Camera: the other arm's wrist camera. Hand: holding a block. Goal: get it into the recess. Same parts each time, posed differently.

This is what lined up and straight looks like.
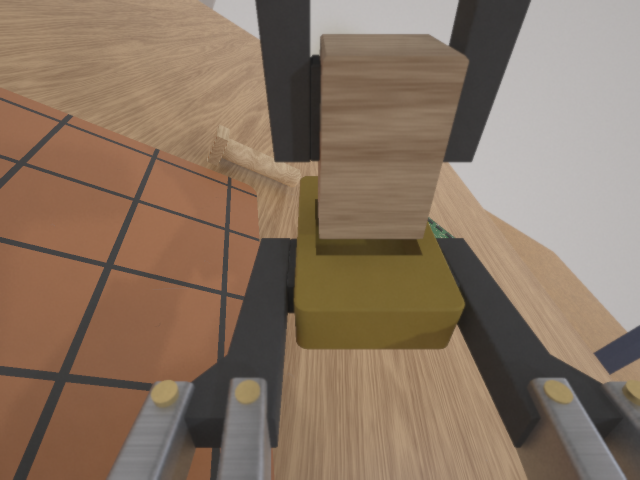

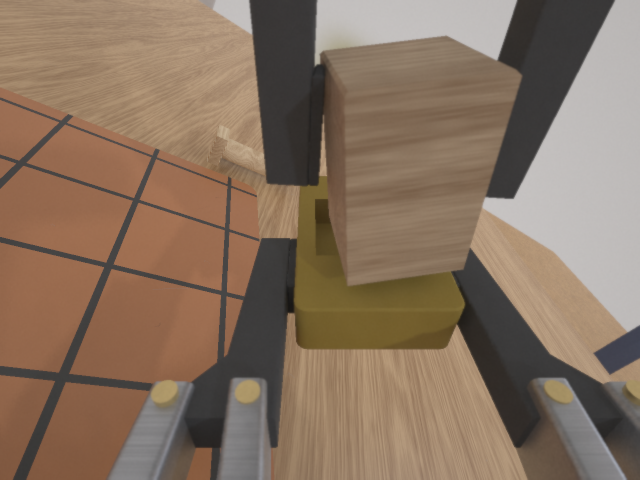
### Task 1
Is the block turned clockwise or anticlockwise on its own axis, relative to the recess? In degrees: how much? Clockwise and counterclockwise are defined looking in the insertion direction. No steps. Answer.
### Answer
7° anticlockwise
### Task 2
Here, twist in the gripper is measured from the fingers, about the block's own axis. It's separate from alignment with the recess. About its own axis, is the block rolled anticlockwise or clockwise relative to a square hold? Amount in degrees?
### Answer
10° anticlockwise
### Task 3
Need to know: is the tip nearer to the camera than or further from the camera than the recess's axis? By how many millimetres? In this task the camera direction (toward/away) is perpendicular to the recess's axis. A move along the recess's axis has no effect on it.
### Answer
13.6 mm nearer
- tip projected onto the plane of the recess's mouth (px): (386, 255)

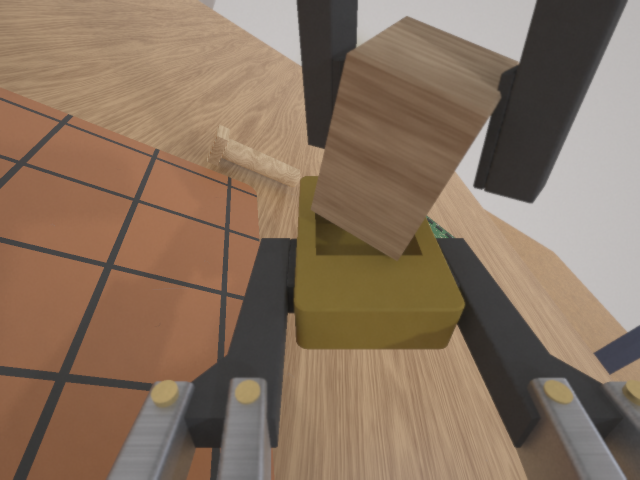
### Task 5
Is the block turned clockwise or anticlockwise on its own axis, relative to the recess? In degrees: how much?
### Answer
32° clockwise
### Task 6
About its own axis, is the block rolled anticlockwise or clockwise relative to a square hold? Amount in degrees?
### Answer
8° anticlockwise
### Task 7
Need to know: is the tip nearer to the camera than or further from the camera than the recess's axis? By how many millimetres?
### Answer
0.6 mm further
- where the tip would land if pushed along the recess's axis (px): (371, 224)

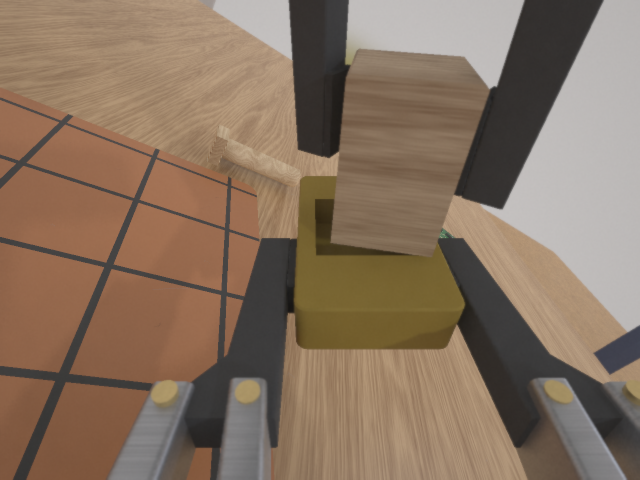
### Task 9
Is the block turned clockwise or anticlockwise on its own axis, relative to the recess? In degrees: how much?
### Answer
10° clockwise
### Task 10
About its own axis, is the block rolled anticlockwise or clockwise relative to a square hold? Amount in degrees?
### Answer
24° anticlockwise
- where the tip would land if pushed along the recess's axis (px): (380, 224)

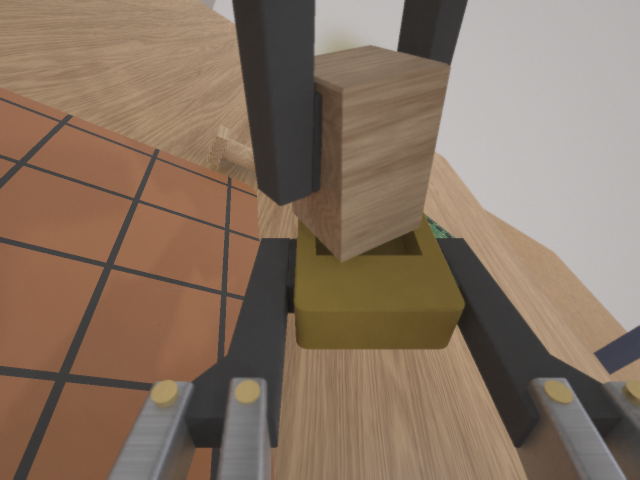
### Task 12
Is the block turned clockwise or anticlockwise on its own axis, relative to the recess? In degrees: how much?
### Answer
30° anticlockwise
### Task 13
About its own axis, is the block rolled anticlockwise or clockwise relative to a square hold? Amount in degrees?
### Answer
7° clockwise
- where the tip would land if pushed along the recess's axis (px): (353, 223)

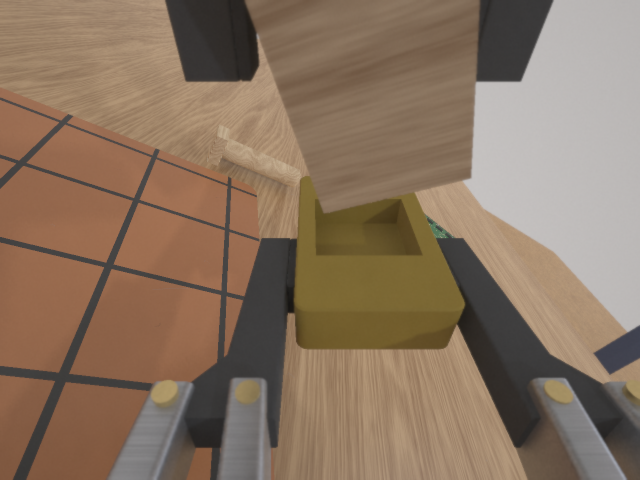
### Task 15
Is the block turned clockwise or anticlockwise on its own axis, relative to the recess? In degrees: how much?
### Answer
0°
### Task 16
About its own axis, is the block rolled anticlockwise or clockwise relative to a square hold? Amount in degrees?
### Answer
1° anticlockwise
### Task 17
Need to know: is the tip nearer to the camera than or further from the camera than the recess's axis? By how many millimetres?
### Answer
16.3 mm nearer
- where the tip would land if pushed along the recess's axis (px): (368, 259)

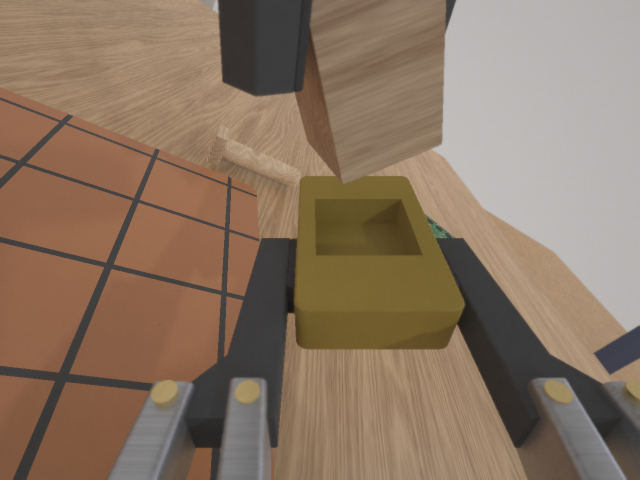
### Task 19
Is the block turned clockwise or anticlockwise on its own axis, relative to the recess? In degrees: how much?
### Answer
19° anticlockwise
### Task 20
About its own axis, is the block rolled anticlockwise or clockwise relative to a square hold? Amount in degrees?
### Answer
28° clockwise
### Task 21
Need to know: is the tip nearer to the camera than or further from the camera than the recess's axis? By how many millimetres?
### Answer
6.4 mm further
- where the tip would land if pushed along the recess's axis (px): (361, 212)

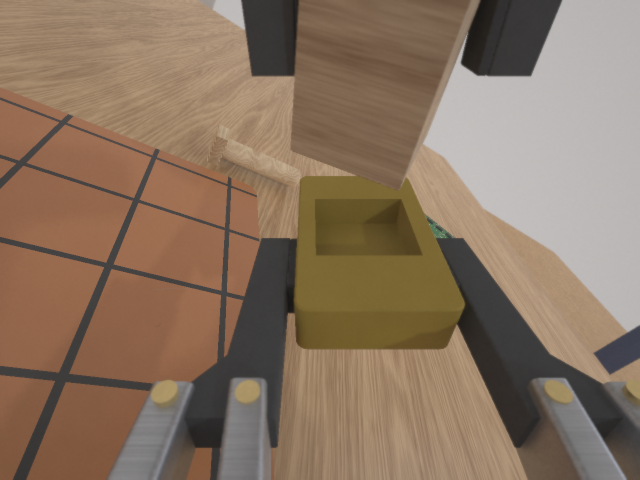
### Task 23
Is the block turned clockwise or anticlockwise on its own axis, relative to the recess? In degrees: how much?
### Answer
26° clockwise
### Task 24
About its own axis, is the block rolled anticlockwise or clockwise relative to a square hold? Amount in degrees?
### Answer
26° clockwise
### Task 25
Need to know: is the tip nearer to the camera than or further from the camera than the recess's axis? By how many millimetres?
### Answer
1.2 mm nearer
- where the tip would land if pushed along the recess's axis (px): (354, 225)
